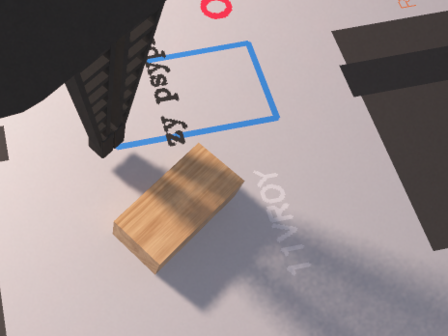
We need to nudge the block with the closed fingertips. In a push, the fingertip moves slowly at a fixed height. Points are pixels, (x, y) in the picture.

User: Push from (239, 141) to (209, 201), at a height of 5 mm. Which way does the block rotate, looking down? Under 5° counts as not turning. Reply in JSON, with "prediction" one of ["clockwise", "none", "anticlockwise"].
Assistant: {"prediction": "clockwise"}
